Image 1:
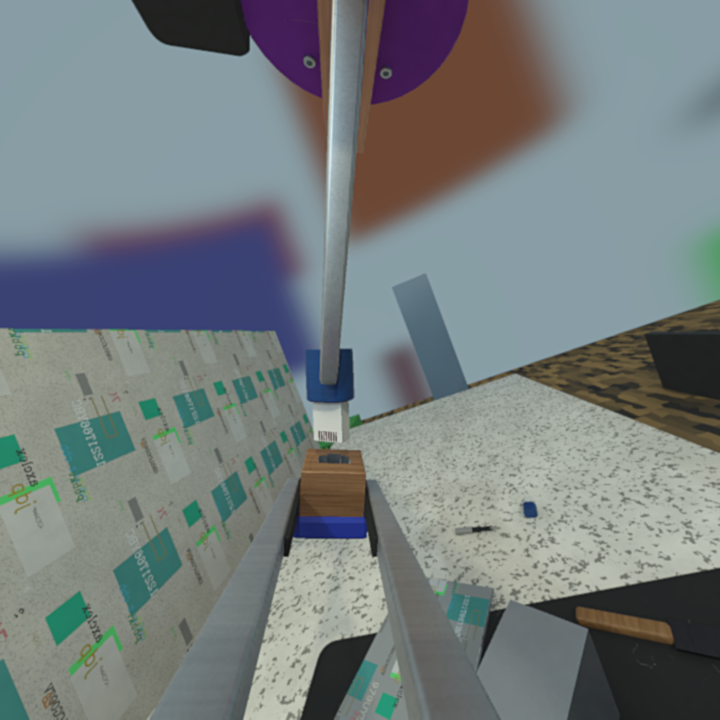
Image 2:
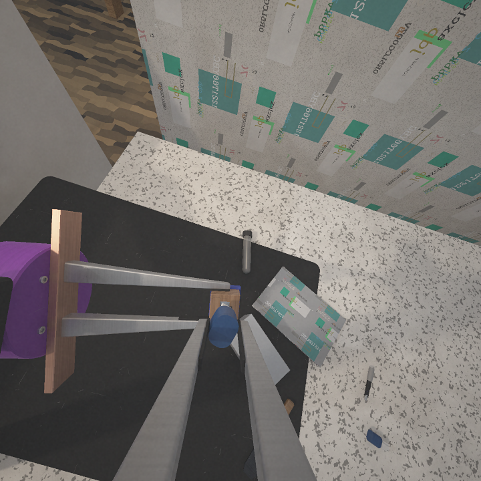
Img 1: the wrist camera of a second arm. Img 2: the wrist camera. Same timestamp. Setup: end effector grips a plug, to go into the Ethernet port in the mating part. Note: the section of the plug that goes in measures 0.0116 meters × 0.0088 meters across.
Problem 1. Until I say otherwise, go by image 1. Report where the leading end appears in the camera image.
[332, 439]
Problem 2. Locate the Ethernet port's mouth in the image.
[334, 459]
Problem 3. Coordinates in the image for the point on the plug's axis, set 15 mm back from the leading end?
[330, 399]
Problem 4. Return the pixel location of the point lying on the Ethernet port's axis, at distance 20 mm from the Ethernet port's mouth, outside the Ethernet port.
[337, 407]
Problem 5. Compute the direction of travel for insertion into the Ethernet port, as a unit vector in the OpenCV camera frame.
[-0.06, 1.00, 0.07]
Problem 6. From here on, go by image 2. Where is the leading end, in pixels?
[222, 312]
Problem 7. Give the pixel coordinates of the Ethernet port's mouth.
[224, 309]
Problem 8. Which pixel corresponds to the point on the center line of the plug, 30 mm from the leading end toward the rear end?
[223, 328]
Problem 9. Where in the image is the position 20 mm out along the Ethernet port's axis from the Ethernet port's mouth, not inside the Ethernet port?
[223, 321]
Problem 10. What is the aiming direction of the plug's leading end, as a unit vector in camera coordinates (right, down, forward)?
[-0.11, 0.05, 0.99]
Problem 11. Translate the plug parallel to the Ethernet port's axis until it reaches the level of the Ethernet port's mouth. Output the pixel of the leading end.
[222, 307]
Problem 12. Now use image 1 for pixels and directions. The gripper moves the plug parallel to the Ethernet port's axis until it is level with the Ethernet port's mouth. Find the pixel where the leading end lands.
[330, 460]
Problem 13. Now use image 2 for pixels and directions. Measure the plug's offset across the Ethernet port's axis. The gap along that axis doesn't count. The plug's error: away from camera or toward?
Toward the camera.
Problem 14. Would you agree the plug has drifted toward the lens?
Yes
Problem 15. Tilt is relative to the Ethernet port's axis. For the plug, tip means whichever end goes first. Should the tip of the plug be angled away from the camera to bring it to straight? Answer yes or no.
no
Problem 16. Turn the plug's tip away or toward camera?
toward
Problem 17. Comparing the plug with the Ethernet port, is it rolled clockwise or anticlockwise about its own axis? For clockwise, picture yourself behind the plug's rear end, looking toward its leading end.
Clockwise
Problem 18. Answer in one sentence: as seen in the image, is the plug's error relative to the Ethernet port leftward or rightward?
Its error is leftward.
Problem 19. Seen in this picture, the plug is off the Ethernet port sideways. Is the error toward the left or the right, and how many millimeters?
Toward the left, 1.3 mm
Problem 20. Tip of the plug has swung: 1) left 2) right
1
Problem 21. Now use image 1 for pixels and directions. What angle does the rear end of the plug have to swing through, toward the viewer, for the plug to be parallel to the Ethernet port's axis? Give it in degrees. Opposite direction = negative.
3
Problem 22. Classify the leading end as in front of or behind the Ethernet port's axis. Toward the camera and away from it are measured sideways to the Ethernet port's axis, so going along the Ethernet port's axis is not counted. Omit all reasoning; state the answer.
In front
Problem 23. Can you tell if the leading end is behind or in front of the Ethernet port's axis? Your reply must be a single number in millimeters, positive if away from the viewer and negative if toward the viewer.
-1.4
